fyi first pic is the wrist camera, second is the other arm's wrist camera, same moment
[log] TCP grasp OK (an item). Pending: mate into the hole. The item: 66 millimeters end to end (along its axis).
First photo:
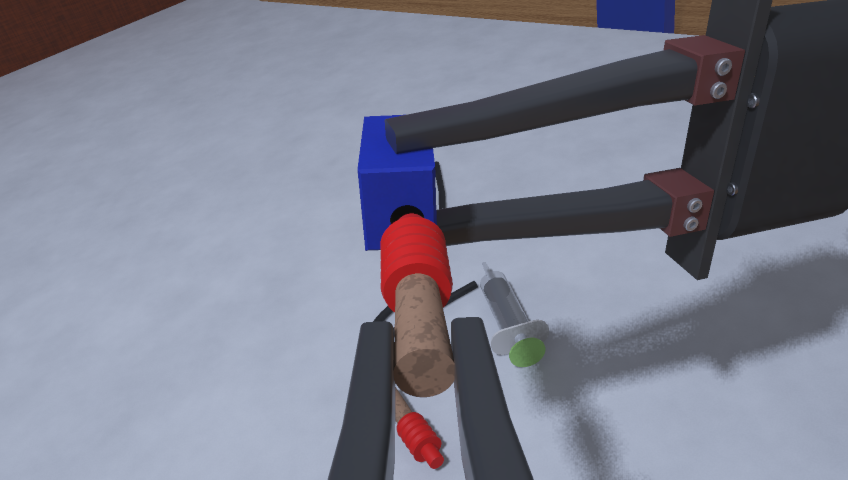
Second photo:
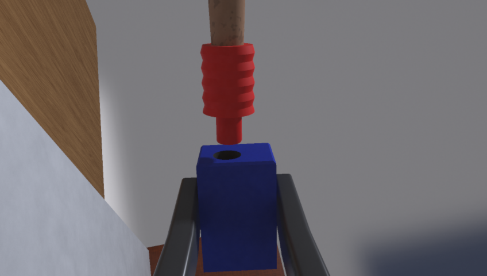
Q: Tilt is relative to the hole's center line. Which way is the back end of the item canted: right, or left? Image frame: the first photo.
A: It's canted right.
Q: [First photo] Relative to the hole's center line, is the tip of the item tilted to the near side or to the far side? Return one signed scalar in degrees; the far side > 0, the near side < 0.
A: 1.5
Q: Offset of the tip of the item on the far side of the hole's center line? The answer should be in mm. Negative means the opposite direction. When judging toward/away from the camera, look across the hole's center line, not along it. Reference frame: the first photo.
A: -1
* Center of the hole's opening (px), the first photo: (407, 220)
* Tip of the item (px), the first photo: (411, 226)
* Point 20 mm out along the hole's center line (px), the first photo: (408, 254)
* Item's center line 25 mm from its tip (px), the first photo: (415, 270)
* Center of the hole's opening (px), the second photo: (227, 154)
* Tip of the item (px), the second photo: (229, 140)
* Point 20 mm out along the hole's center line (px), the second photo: (224, 103)
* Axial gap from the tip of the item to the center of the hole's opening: 6 mm
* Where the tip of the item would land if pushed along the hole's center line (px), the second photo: (229, 155)
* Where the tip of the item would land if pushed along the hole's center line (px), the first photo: (410, 217)
